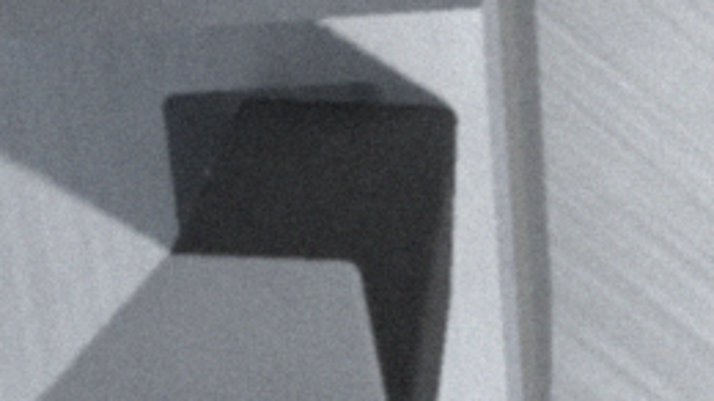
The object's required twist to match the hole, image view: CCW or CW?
CCW
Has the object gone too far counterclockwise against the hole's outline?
No
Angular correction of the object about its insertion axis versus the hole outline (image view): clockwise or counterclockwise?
counterclockwise
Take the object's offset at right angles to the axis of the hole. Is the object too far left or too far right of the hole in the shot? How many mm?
Right, 6.4 mm
